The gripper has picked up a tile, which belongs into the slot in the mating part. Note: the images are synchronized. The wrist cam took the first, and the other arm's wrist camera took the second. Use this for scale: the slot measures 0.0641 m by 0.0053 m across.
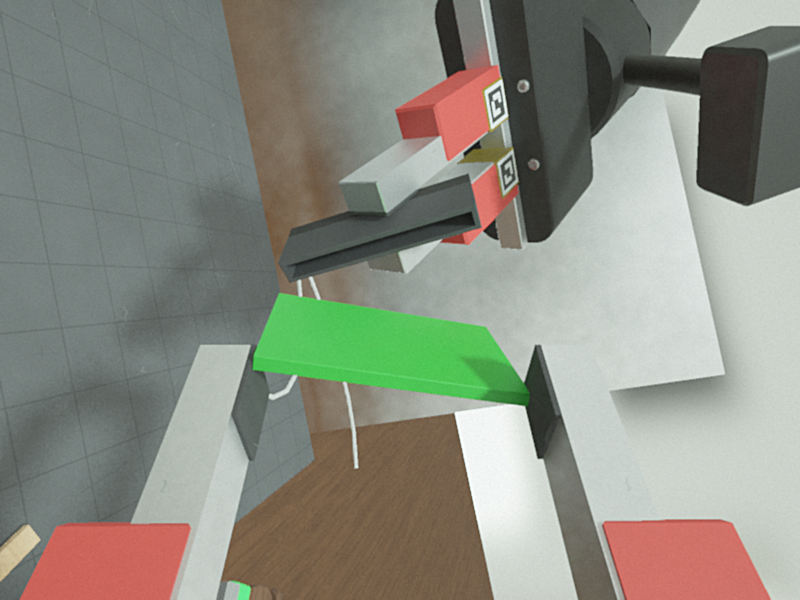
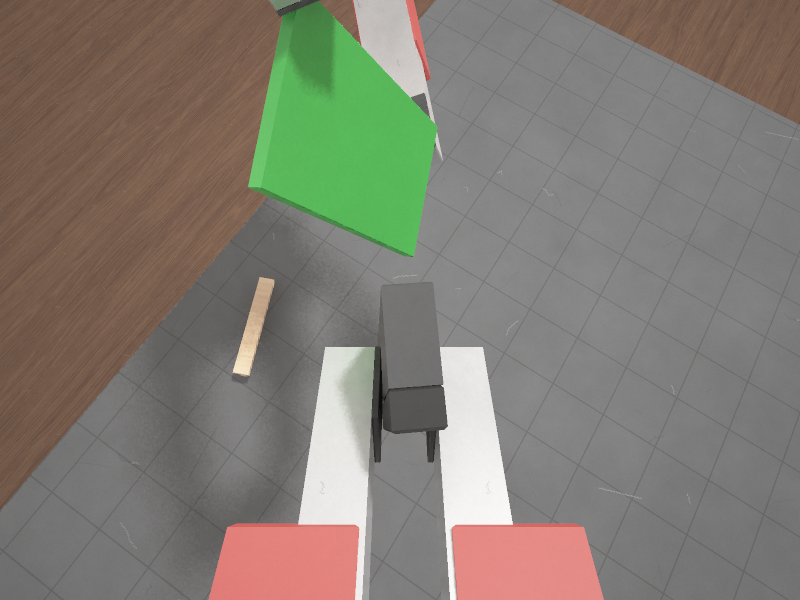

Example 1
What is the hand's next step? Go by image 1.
Swing the tile's rear end 5° left and 18° away from the camera, pivoting on its leading end. Twist it 32° counterclockwise, as seen from its rear end. Move the tile 4.3 mm left and 8.8 mm towards the camera. Then push it straight in.

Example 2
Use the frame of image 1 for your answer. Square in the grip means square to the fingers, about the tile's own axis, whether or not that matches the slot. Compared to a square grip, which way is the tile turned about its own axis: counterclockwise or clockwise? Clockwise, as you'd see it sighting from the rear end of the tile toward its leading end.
Clockwise
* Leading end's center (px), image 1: (385, 315)
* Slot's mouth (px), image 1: (377, 246)
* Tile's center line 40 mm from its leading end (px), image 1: (397, 382)
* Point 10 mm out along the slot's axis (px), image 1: (375, 263)
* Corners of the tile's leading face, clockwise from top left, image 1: (279, 292), (485, 326), (482, 336), (277, 303)
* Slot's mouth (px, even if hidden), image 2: (397, 323)
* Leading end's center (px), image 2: (349, 230)
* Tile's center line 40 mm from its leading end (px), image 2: (379, 71)
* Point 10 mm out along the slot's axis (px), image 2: (393, 282)
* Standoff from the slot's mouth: 23.8 mm
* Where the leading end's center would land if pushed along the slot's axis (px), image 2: (354, 326)
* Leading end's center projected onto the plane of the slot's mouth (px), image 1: (388, 270)

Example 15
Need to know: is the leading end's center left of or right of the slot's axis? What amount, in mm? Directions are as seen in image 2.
Left, 9.8 mm

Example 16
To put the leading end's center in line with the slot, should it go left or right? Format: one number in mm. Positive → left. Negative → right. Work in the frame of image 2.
-9.8
